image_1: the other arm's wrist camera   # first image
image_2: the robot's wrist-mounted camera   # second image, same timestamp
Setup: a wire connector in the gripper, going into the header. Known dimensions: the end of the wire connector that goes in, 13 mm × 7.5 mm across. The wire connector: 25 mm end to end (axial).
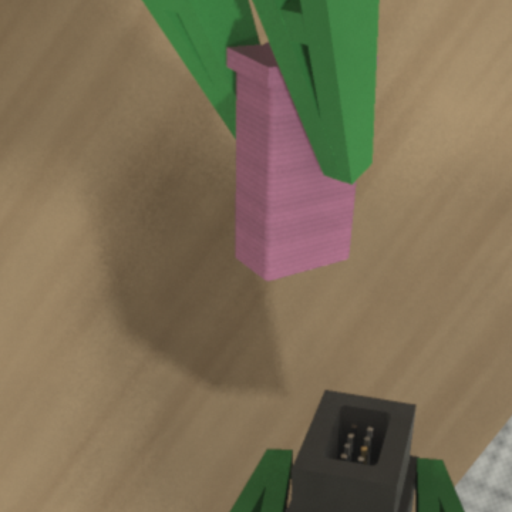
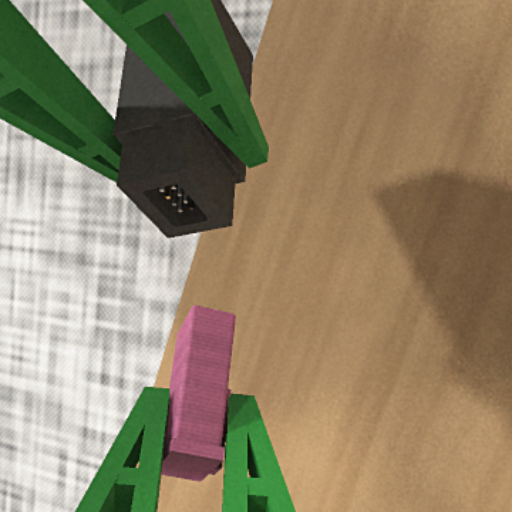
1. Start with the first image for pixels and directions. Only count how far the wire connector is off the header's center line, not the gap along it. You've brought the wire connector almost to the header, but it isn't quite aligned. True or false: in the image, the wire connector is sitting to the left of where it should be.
True

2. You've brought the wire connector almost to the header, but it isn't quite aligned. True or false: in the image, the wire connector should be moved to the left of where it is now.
False

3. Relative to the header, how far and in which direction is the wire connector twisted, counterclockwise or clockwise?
It's twisted 40° clockwise.

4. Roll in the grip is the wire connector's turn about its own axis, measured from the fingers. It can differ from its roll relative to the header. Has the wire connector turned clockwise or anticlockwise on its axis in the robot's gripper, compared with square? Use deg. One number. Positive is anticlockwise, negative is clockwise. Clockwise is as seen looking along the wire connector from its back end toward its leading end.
-12

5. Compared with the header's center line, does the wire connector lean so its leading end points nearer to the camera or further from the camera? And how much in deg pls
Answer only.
Further, 2°

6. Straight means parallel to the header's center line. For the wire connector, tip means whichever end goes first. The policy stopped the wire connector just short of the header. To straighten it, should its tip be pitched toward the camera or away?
Its tip should be pitched toward the camera.

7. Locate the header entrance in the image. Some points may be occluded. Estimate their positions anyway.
(358, 434)

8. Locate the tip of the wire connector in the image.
(292, 258)

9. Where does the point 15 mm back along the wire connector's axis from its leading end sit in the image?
(299, 142)

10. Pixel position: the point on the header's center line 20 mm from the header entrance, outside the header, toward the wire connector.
(368, 313)

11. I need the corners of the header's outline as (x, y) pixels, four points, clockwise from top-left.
(341, 404), (392, 413), (376, 466), (321, 457)

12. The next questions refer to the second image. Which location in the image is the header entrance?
(176, 206)

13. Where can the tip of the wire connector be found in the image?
(205, 324)

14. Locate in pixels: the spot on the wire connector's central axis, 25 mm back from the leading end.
(186, 467)

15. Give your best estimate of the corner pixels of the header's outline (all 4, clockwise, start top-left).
(141, 191), (178, 183), (209, 220), (174, 227)

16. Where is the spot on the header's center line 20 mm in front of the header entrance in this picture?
(166, 298)

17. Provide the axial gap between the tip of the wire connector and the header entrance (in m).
0.0276 m

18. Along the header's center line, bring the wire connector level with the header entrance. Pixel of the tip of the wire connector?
(216, 189)

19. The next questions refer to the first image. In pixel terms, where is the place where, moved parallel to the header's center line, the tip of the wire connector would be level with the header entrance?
(288, 432)

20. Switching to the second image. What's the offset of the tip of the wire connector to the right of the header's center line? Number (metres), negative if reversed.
+0.0073

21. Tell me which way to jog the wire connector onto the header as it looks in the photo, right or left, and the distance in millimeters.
Left, 7.3 millimeters

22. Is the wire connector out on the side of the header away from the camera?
No

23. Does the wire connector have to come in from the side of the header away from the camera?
No
